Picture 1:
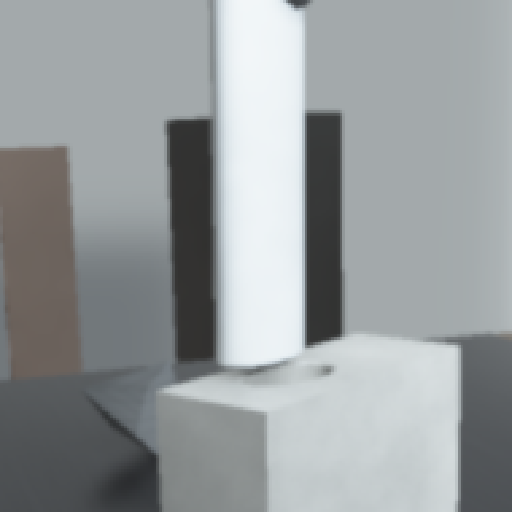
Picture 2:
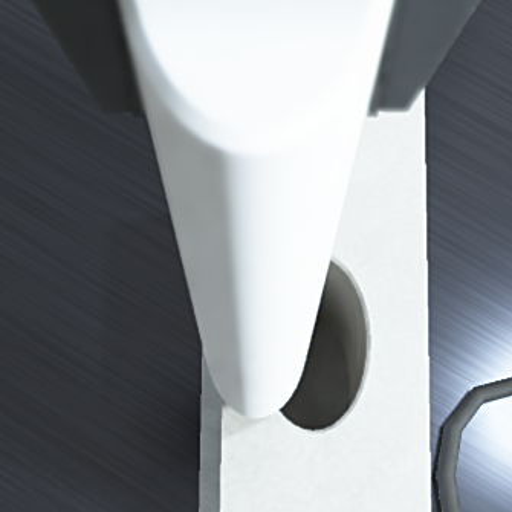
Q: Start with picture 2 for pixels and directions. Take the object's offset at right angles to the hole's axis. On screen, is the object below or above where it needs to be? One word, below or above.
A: above
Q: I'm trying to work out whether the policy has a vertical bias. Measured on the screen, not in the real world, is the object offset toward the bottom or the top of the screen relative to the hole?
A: Top
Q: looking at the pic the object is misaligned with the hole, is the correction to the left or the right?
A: to the right
